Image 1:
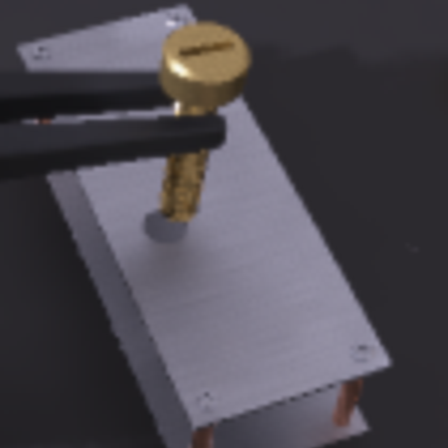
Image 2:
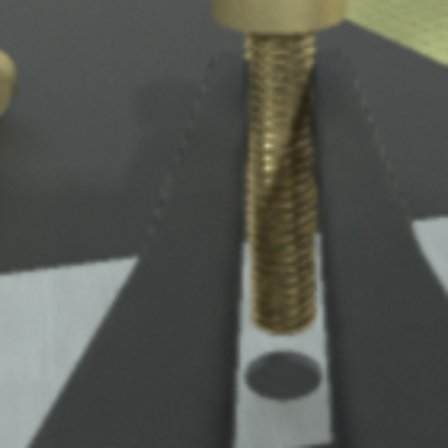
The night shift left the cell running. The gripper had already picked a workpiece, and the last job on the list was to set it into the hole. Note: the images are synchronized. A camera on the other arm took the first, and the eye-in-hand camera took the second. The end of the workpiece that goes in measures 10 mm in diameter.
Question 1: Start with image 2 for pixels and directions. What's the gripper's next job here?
Tilt the workpiece's back end 4° nearer to the camera, pivoting on its lower end. Shift the workpiece 3.0 mm nearer to the camera. Then slide it straight in.
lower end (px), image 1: [178, 208]
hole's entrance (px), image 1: [165, 226]
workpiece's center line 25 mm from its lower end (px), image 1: [190, 140]
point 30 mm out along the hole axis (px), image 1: [170, 147]
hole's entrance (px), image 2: [283, 374]
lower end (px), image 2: [283, 319]
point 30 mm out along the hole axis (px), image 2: [282, 182]
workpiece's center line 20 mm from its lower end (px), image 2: [281, 188]
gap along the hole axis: 6.9 mm
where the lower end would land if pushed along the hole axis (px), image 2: [283, 361]
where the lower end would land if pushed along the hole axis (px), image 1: [177, 225]
